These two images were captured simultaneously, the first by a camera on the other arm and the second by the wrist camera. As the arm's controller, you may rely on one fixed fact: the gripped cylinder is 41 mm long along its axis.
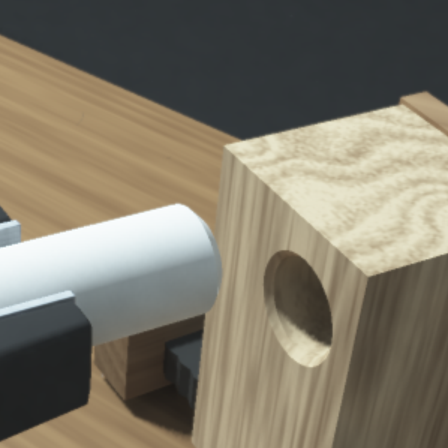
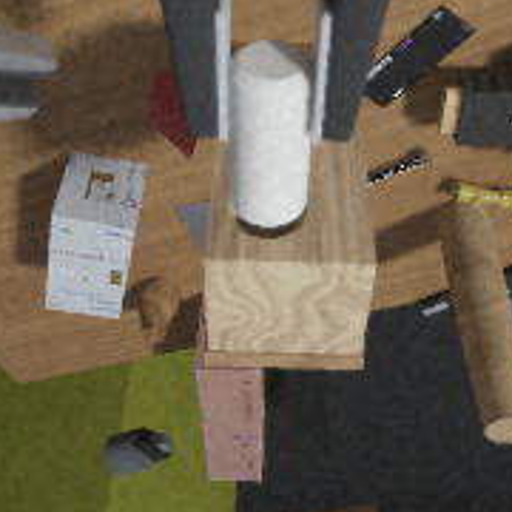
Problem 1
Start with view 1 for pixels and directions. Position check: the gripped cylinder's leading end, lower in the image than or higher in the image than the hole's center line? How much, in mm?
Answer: 12 mm higher
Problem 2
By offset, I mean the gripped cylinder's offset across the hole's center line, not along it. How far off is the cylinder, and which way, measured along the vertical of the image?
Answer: 12 mm toward the top
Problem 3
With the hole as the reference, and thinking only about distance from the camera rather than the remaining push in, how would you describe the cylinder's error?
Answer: Closer to the camera than the target
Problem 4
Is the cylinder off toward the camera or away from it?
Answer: toward
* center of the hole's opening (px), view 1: [296, 308]
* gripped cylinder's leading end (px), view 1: [199, 256]
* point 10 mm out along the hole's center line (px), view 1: [246, 324]
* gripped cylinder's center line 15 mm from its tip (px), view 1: [112, 280]
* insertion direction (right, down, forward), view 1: [0.88, -0.26, 0.40]
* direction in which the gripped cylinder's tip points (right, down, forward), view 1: [0.88, -0.26, 0.40]
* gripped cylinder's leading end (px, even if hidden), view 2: [267, 202]
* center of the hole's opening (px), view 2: [267, 208]
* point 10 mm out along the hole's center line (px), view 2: [268, 182]
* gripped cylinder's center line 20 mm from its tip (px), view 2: [269, 138]
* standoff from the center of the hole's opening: 21 mm
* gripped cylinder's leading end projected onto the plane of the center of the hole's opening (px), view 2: [266, 260]
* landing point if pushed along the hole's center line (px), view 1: [310, 226]
